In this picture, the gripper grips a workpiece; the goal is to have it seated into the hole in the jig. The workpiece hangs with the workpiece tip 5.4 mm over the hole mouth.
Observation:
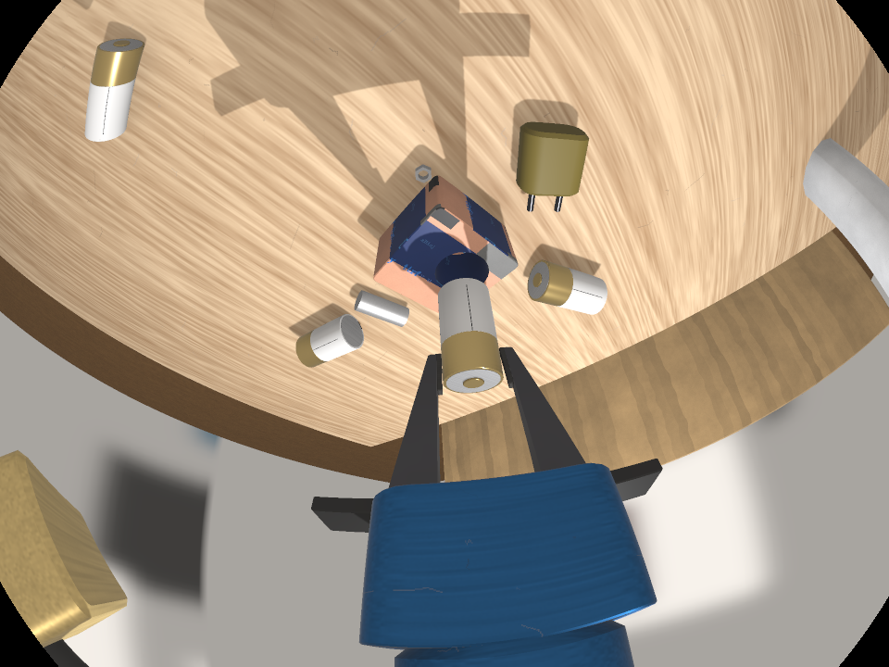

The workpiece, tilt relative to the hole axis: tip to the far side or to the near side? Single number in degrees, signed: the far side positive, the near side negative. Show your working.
If it were straight, the workpiece would be seen about 46° from end-on
It's seen about 50° from end-on
Its rear end leans 50 - 46 = 4° to the far side, so its tip points to the near side
Final answer: -4

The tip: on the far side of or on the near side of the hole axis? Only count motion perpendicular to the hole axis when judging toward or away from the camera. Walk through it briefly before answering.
Tip at (463, 295), hole at (462, 273)
Gap along the axis ≈ 5.4 mm
Pushed straight in, it lands at (462, 289)
Its miss has a component of 15.7 px to the far side
Scale that way ≈ 1.12 px/mm
Offset = 15.7 / 1.12 = 14.0 mm
Final answer: Far side
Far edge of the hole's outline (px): (464, 292)
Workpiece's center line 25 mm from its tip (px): (467, 327)
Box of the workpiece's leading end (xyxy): [437, 277, 488, 310]
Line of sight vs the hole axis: 42 degrees
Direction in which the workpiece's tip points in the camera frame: [-0.06, -0.84, 0.54]
